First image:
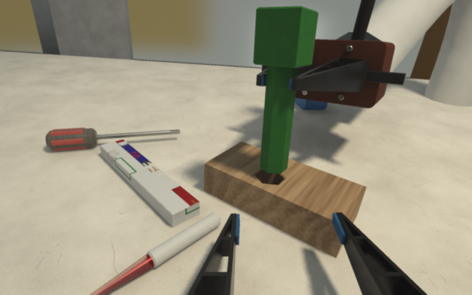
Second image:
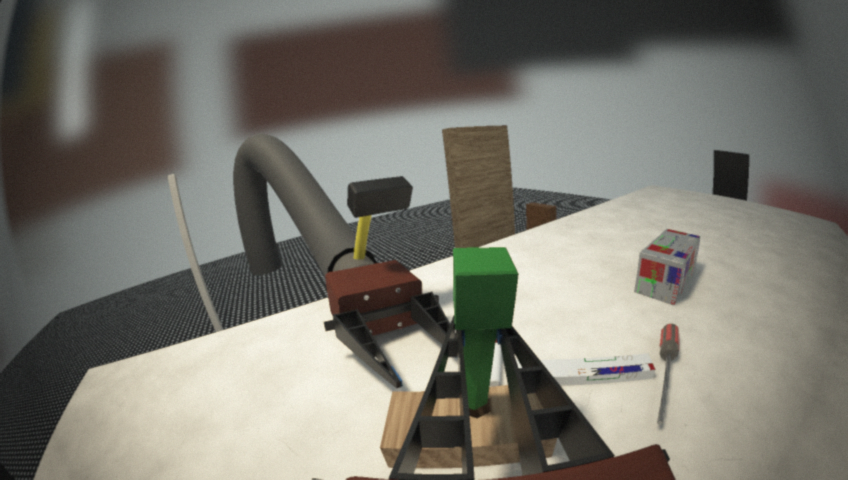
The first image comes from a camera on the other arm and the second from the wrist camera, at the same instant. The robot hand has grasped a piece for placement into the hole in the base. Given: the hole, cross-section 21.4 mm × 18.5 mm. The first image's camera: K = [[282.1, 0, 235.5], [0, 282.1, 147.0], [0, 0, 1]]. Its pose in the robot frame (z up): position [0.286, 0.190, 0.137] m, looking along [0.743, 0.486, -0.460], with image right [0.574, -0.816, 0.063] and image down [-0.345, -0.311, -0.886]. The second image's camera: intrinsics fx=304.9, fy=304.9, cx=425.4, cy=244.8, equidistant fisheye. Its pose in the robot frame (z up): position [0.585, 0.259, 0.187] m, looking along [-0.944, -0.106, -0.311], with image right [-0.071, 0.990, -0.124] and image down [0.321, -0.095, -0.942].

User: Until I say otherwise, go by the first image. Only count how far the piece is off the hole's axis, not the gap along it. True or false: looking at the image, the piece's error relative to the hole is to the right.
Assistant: True
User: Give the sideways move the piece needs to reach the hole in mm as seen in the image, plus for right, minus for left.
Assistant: -1.6 mm
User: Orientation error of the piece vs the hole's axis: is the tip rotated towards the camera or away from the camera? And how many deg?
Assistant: 6° towards
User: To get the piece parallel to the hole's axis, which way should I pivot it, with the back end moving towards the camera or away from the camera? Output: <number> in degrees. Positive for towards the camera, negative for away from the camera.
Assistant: +6
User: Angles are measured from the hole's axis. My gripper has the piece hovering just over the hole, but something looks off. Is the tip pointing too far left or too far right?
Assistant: Too far right.
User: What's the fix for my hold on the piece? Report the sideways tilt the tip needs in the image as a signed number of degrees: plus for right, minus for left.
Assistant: -3°
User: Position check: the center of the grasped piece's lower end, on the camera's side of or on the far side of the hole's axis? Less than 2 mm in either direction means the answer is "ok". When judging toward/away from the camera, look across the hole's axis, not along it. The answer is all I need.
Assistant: ok
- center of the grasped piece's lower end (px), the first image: (273, 169)
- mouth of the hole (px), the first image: (270, 176)
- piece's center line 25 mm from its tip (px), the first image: (276, 135)
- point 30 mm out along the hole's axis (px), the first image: (275, 139)
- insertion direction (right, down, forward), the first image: [-0.06, 0.89, 0.46]
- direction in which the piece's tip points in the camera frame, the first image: [-0.04, 0.94, 0.35]
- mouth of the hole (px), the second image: (476, 406)
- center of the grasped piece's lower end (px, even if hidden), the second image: (473, 399)
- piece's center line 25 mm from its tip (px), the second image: (475, 374)
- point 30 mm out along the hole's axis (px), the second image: (475, 374)
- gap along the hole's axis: 7.1 mm
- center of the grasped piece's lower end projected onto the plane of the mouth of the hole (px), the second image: (473, 406)
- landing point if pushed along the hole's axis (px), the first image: (272, 177)
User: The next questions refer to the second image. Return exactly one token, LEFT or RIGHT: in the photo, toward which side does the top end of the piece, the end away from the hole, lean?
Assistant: RIGHT
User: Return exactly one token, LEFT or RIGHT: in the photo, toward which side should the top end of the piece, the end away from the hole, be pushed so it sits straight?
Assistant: LEFT
